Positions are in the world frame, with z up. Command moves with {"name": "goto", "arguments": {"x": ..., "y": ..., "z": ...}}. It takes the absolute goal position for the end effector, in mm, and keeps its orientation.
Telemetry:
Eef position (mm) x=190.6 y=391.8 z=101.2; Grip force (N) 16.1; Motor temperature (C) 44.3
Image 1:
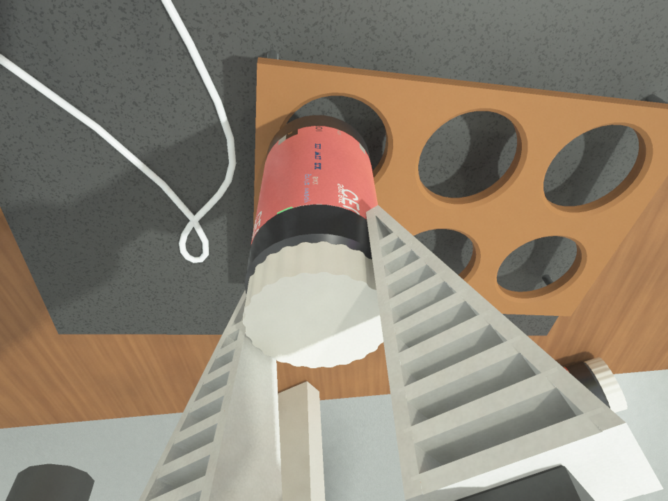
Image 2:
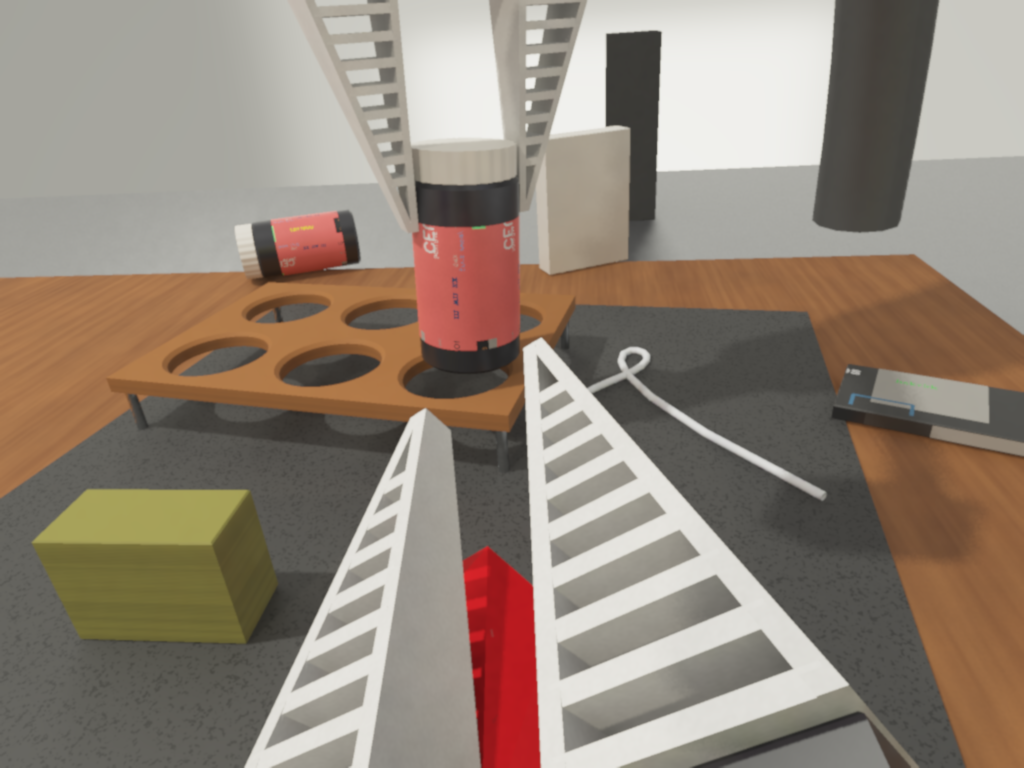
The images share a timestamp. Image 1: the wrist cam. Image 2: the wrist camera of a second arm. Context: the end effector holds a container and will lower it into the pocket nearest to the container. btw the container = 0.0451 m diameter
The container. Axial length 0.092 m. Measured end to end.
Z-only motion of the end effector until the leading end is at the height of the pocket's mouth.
{"name": "goto", "arguments": {"x": 190.6, "y": 391.8, "z": 93.1}}

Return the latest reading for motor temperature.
44.3 C
